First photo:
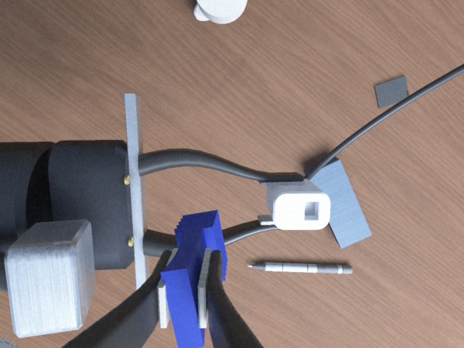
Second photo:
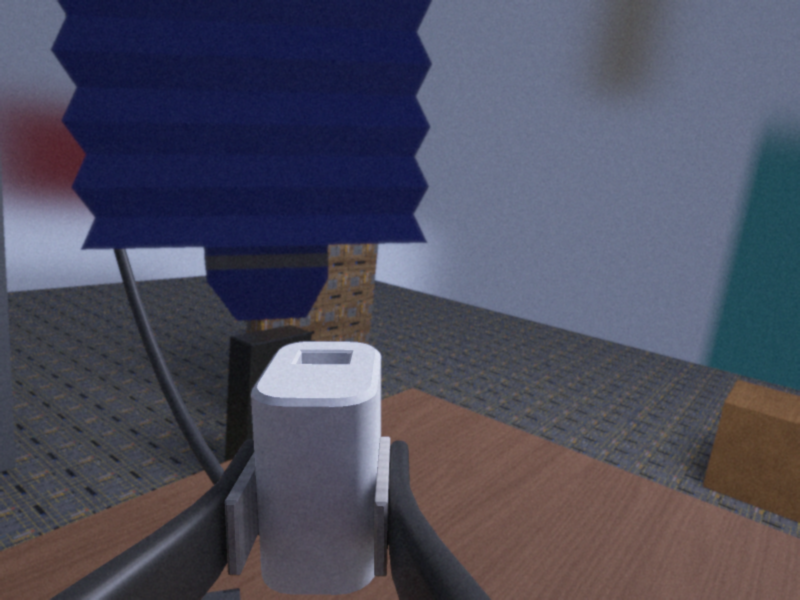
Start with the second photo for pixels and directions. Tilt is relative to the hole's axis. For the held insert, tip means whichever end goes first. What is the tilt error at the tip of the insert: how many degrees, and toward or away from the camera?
2° away from the camera
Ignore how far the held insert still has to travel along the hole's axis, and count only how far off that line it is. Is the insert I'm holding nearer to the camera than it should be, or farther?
It's nearer than it should be.
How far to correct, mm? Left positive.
-5.8 mm
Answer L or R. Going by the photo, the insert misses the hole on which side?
L
